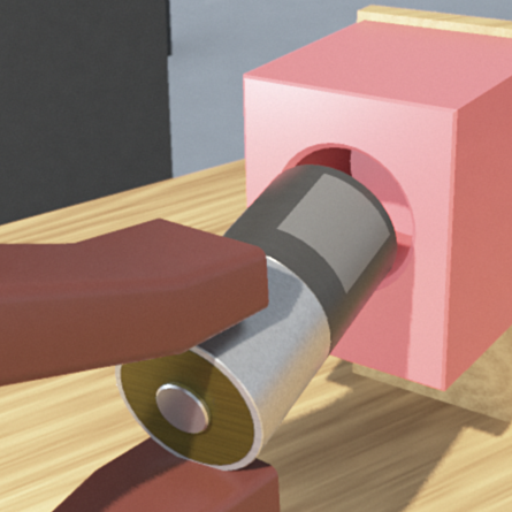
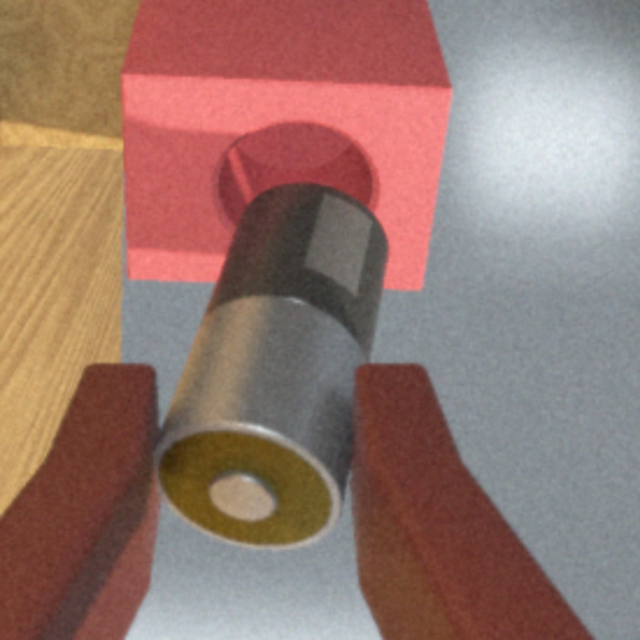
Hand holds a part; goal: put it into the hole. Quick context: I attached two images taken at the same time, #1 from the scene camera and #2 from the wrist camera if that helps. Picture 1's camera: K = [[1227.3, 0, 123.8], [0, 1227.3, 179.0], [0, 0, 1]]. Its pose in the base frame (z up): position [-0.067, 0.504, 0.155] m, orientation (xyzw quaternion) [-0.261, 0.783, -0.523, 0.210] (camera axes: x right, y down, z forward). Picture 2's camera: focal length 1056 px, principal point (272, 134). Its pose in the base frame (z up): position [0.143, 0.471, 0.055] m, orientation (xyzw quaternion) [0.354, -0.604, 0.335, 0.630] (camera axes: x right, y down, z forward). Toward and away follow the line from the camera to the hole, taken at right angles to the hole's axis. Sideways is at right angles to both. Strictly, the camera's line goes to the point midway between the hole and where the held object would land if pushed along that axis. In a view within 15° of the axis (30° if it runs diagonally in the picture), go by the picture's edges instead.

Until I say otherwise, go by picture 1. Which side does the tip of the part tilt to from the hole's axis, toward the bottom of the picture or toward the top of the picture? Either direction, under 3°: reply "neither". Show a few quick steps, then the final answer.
Tip at (329, 226)
50 mm back along its center line: (185, 405)
If it were straight, that would be at (157, 342)
The difference has a component of 68.4 px toward the bottom of the picture
At about 6.77 px/mm, that's 68.4 / 6.77 = 10.1 mm
Its back end leans asin(10.1 / 50) = 12° that way, so its tip points toward the top of the picture
Answer: Up
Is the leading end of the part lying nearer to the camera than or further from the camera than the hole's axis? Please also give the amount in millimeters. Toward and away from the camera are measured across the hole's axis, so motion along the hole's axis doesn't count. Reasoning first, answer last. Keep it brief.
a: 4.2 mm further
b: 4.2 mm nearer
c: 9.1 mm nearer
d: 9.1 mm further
Picture 1: tip at (329, 226), hole at (342, 219)
Picture 2: tip at (312, 242), hole at (295, 192)
Let g be the gap along the axis, d the offset away from picture 1's camera, and s the offset downward in picture 1
s ≈ -0.2 mm
In picture 1 it looks 2.7 mm out along the axis: 0.6 g + 0.8 d = 2.7
In picture 2 it looks 8.5 mm out along the axis: 0.57 g - 0.66 d + 0.49 s = 8.5
Solving: g = 10.2 mm, d = -4.2 mm
Answer: b
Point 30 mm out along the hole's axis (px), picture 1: (252, 279)
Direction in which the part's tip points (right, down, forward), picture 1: [0.54, -0.51, 0.67]
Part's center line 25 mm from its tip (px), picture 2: (282, 351)
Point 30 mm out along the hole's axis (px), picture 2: (298, 305)
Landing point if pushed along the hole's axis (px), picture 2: (311, 207)
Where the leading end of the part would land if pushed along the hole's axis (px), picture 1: (357, 207)
